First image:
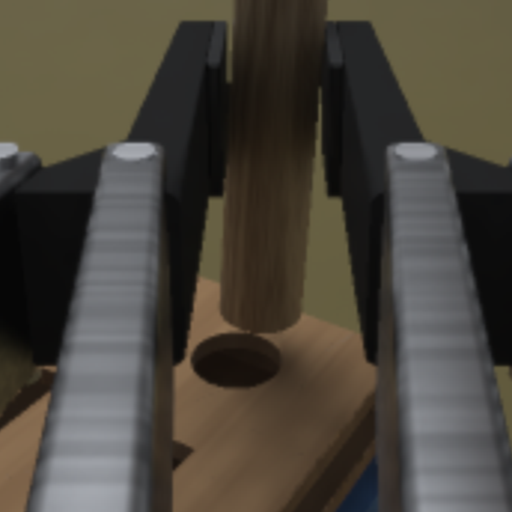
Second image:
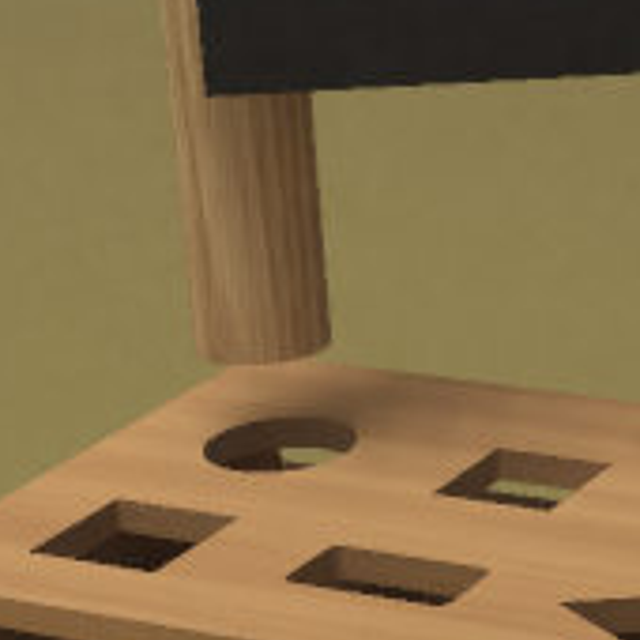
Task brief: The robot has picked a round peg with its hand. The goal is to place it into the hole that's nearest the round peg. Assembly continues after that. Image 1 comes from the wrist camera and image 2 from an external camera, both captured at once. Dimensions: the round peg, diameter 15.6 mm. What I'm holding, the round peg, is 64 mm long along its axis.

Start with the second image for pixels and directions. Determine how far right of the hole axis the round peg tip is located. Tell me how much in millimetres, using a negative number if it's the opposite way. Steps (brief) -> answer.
Tip at [262, 344], hole at [280, 444]
Gap along the axis ≈ 10.6 mm
Pushed straight in, it lands at [270, 431]
Its miss has a component of 8.3 px left
Scale that way ≈ 8.83 px/mm
Offset = 8.3 / 8.83 = 0.9 mm
Answer: -0.9
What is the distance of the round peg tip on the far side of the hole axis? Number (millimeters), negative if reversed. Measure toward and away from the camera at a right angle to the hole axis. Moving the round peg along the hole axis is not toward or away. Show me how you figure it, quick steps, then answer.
The second image: tip at [262, 344], hole at [280, 444]
The first image: tip at [260, 309], hole at [236, 359]
Let g be the gap along the axis, d the offset away from the second image's camera, and s the offset to the right in the second image
s ≈ -0.9 mm
In the second image it looks 11.4 mm out along the axis: 0.94 g + 0.35 d = 11.4
In the first image it looks 4.4 mm across the axis (right is positive): 1.0 d + 0.05 s = 4.4
Solving: g = 10.5 mm, d = 4.4 mm
Answer: 4.4
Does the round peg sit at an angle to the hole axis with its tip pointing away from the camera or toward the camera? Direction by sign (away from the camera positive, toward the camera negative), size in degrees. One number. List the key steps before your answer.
If it were straight, the round peg would be seen about 71° from end-on
It's seen about 73° from end-on
Its top leans 73 - 71 = 2° away from the camera, so its tip points toward the camera
Answer: -2
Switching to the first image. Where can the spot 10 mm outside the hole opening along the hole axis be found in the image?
[237, 314]
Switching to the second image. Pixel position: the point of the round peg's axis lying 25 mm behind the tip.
[243, 131]
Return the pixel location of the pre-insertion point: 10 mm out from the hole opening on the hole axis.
[272, 361]
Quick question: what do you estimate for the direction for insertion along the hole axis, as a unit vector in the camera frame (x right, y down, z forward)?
[0.05, 0.95, 0.32]
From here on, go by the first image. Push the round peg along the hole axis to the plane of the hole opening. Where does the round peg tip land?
[259, 355]
